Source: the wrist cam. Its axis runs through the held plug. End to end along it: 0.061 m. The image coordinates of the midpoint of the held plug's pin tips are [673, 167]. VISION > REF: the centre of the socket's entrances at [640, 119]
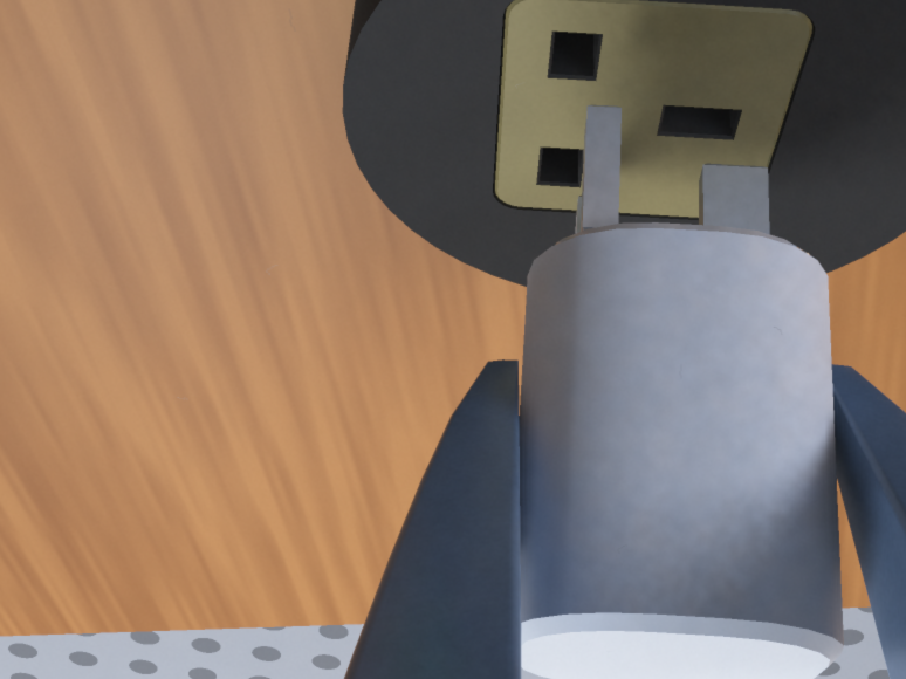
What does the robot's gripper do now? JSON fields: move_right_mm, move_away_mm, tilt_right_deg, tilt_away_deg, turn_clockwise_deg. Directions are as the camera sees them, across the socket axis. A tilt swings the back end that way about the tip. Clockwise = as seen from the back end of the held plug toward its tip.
{"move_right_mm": -3.9, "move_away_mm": -0.1, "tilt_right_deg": 2, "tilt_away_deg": -8, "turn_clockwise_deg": 2}

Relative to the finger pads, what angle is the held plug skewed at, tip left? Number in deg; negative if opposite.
-3
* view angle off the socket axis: 50°
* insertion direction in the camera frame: [0.04, -0.83, 0.55]
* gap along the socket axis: 8.0 mm
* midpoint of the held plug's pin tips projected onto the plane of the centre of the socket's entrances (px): [671, 118]
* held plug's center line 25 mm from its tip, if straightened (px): [678, 338]
